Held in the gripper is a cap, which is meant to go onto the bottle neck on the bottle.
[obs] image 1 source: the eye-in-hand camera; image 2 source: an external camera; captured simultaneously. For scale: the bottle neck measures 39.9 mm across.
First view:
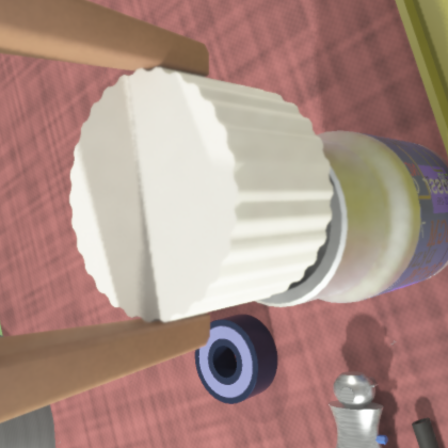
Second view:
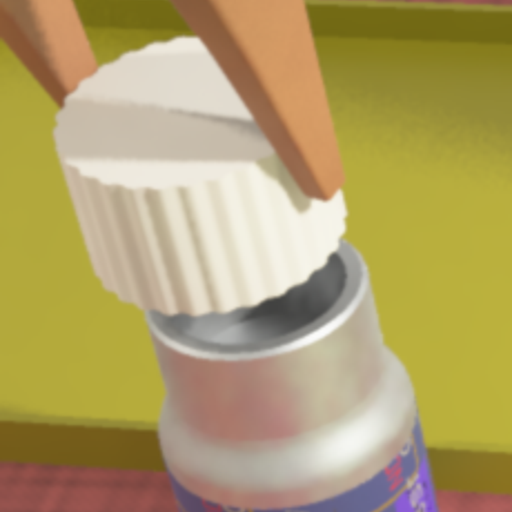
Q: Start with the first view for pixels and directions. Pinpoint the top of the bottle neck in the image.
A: (271, 220)
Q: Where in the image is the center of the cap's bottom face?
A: (246, 194)
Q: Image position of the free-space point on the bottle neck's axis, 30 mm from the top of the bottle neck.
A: (172, 227)
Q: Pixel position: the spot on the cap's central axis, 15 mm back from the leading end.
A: (194, 194)
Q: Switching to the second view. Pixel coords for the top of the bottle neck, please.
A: (255, 287)
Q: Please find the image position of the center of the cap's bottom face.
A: (219, 235)
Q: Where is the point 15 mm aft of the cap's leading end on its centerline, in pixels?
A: (200, 166)
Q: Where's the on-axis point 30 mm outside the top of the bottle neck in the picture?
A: (220, 147)
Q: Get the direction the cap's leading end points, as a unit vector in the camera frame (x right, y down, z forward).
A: [0.08, 0.72, 0.69]
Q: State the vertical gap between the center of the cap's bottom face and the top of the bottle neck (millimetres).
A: 9.3 mm
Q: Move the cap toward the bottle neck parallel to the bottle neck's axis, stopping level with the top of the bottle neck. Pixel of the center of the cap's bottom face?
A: (230, 277)
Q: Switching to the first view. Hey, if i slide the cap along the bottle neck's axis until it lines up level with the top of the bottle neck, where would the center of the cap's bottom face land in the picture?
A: (272, 194)
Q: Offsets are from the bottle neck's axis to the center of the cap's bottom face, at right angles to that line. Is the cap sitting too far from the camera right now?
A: No
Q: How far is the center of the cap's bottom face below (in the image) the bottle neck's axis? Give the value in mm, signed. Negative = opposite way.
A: -6.2
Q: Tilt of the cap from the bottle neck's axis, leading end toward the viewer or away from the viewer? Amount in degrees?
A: Toward, 2 deg
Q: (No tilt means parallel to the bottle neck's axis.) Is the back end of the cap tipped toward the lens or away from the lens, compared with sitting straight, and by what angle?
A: Away from the lens, 2°
